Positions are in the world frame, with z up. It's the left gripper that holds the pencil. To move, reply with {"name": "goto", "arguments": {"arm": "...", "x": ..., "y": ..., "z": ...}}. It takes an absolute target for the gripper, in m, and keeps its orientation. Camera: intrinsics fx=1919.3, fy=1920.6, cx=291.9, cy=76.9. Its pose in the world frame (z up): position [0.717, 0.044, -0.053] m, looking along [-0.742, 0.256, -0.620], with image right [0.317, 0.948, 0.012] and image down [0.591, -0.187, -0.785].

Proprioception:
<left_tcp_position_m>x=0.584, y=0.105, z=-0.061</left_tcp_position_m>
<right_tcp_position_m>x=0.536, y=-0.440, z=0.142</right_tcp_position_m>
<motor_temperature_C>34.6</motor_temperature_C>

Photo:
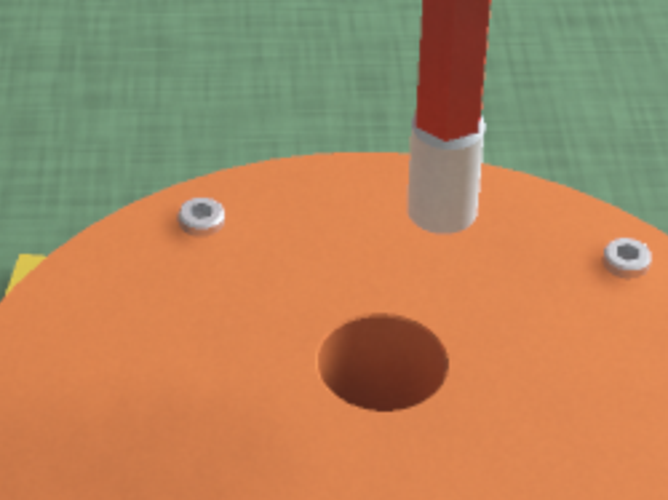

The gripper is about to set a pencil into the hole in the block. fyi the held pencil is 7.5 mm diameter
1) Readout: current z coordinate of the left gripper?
-0.061
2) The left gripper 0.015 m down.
{"name": "goto", "arguments": {"arm": "left", "x": 0.584, "y": 0.105, "z": -0.076}}
